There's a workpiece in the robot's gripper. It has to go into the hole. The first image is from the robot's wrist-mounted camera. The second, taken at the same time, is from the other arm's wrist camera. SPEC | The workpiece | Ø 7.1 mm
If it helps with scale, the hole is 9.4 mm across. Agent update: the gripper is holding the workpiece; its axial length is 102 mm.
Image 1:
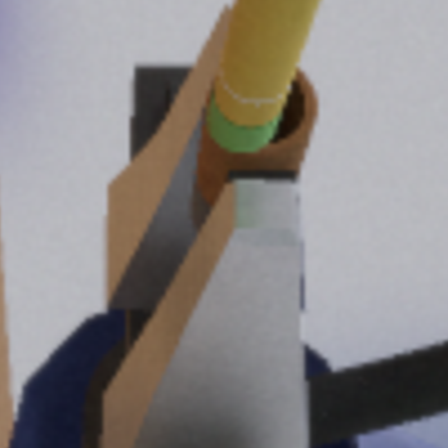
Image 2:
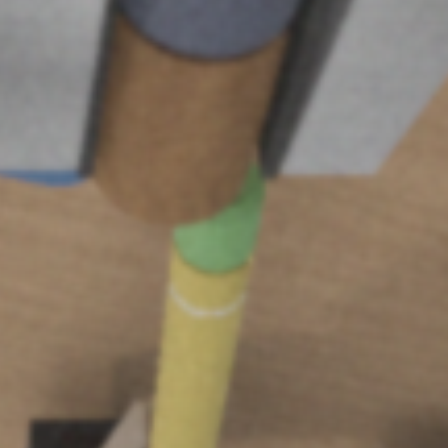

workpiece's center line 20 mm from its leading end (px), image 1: (259, 59)
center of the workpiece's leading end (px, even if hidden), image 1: (240, 122)
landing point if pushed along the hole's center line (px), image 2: (239, 124)
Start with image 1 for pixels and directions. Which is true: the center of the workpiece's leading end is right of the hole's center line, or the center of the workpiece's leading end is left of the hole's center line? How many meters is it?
0.0018 m left
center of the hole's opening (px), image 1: (262, 103)
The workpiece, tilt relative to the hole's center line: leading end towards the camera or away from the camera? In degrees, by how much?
3° away
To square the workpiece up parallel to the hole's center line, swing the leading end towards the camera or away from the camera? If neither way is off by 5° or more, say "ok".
ok
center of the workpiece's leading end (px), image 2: (223, 180)
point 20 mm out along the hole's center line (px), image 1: (279, 30)
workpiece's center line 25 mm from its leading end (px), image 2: (203, 313)
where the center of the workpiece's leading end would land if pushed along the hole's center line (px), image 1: (234, 152)
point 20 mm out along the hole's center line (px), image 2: (142, 274)
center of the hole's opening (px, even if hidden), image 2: (168, 158)
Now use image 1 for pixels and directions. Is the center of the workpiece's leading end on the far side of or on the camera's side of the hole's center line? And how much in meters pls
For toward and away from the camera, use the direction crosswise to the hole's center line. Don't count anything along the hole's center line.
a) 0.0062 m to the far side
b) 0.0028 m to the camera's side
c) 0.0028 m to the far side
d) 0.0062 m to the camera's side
d
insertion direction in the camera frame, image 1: [0.00, 0.43, 0.90]
